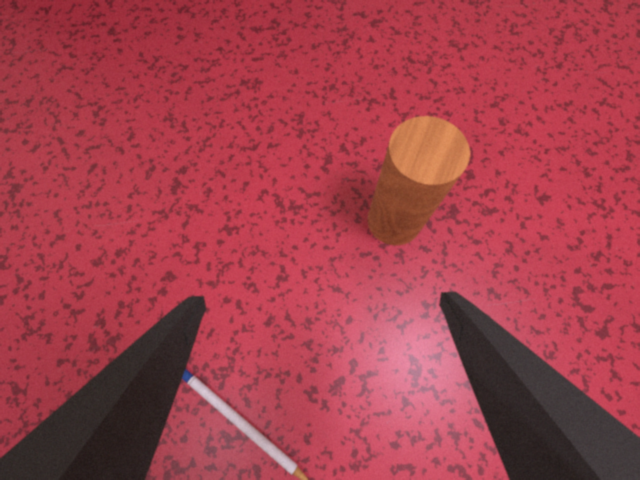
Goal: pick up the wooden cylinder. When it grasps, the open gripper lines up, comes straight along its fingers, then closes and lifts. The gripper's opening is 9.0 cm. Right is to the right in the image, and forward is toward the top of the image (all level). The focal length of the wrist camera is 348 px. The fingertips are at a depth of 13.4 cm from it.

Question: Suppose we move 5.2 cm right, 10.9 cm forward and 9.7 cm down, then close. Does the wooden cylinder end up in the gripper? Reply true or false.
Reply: true
